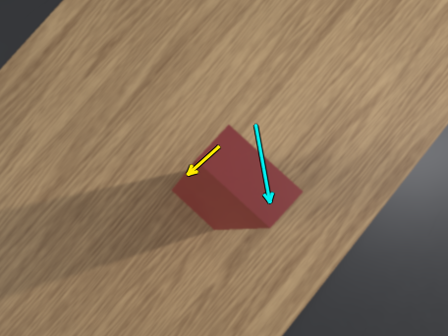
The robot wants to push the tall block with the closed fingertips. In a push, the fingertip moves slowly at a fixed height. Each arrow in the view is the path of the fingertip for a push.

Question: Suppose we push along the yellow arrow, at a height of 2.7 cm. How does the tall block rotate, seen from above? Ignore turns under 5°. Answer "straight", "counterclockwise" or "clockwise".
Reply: counterclockwise
